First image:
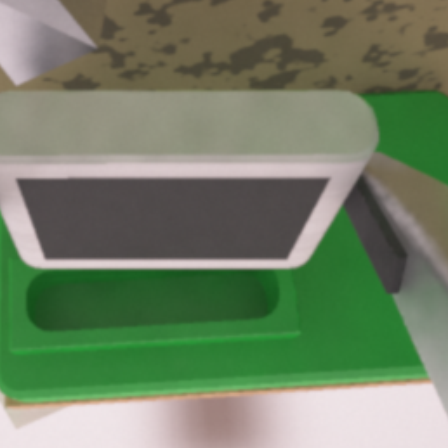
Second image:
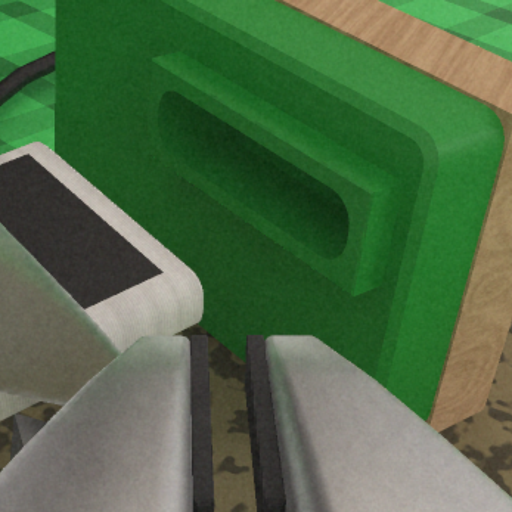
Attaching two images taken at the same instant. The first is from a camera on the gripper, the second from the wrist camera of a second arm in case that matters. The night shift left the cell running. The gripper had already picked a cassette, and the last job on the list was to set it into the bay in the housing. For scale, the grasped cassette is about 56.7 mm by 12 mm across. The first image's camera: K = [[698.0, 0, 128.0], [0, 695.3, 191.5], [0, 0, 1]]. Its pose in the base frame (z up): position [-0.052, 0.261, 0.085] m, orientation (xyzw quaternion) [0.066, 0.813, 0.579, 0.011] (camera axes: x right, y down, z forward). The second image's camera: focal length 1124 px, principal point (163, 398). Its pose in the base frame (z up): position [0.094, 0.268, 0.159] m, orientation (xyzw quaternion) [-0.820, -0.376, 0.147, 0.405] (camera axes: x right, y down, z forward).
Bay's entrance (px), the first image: (152, 294)
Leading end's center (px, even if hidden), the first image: (164, 240)
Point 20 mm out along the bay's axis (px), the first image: (154, 276)
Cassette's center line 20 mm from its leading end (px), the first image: (167, 195)
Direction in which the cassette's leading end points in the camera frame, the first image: [0.02, 0.44, 0.90]
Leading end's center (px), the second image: (115, 226)
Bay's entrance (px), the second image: (245, 170)
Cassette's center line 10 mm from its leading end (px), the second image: (71, 245)
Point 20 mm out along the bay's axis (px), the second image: (164, 195)
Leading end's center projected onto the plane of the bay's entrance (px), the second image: (236, 188)
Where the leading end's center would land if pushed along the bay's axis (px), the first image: (159, 273)

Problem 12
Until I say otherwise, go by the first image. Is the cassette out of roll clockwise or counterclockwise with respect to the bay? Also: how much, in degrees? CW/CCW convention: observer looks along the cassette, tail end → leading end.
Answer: 4° clockwise

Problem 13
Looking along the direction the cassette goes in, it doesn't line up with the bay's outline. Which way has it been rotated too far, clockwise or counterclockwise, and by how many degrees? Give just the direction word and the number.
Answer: clockwise 4

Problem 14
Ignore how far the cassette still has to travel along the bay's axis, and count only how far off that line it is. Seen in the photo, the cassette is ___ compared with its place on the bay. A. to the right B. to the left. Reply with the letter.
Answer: A

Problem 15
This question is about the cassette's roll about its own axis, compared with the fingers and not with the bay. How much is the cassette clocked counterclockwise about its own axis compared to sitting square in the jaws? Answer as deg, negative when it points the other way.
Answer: 0

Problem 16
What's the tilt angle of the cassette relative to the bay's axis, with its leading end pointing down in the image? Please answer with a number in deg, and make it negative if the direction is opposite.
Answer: +7

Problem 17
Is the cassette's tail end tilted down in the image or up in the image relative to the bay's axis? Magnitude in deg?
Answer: 7° up

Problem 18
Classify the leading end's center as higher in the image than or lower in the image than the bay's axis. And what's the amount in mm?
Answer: 5 mm higher

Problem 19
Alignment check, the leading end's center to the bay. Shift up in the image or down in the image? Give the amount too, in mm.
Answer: 5 mm down

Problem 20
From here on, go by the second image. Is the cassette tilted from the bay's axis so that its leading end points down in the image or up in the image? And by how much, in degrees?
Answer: 6° up
